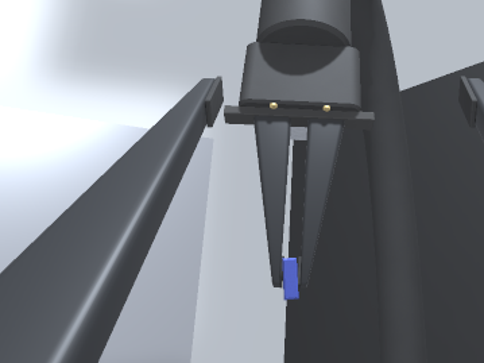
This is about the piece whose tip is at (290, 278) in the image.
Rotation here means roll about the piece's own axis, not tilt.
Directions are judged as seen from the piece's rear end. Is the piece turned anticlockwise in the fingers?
No
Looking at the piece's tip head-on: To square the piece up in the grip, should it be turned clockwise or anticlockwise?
Clockwise
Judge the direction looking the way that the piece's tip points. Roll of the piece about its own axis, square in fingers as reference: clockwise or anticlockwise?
Clockwise
